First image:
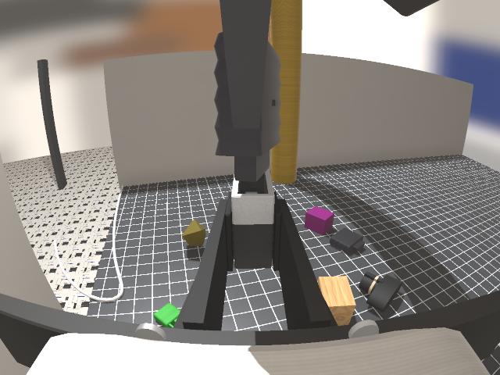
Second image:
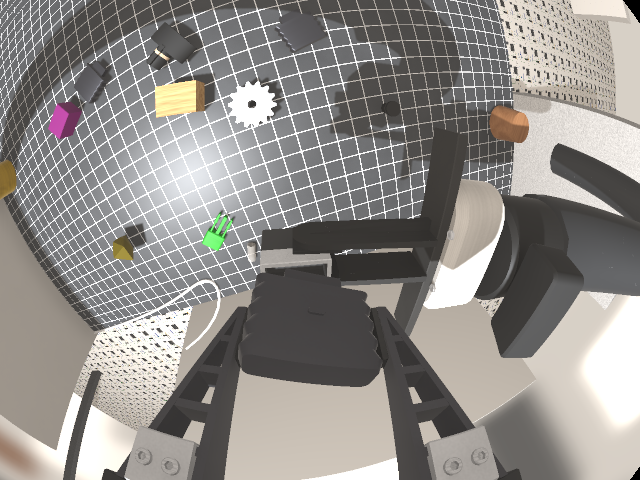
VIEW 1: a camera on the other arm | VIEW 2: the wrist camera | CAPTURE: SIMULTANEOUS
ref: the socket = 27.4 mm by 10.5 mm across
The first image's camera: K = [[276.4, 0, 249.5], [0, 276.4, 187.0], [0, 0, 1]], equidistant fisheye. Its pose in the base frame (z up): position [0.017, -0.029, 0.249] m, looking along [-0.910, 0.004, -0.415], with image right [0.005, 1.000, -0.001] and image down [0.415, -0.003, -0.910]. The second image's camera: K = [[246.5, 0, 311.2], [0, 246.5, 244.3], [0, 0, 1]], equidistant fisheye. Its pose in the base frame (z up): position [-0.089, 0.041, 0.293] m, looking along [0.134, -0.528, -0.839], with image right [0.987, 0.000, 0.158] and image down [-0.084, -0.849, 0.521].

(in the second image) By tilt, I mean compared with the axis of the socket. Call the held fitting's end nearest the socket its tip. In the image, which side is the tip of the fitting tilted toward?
Right
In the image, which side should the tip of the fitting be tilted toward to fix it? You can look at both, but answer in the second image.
Left
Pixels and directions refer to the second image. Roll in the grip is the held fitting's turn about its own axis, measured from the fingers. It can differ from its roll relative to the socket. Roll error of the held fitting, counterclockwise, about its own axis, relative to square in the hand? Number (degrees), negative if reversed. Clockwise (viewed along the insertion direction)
-14
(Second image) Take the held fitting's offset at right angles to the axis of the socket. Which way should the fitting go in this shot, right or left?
It should go left.
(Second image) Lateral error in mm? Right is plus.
6.0 mm
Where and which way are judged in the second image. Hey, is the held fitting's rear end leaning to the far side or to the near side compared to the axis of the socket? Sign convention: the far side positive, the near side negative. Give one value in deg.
-1
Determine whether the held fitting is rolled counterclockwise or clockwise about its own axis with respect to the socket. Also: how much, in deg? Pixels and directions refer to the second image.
14° clockwise
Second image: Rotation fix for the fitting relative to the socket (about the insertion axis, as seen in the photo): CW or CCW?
CCW
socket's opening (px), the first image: (252, 178)
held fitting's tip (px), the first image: (253, 173)
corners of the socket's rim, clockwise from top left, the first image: (239, 167), (264, 167), (268, 193), (237, 193)
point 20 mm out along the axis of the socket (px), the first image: (252, 127)
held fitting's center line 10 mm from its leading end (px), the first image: (253, 146)
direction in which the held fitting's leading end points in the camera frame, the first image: [0.00, 0.96, 0.27]
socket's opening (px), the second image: (296, 275)
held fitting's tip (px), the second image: (311, 279)
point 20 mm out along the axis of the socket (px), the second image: (301, 307)
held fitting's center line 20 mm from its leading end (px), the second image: (311, 313)
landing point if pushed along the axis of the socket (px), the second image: (310, 273)
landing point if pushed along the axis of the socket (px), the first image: (253, 184)
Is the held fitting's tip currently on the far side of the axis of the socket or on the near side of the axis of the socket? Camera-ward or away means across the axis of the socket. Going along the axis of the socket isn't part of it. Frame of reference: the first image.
near side
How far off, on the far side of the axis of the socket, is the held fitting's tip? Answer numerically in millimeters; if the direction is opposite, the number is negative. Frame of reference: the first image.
-6.0
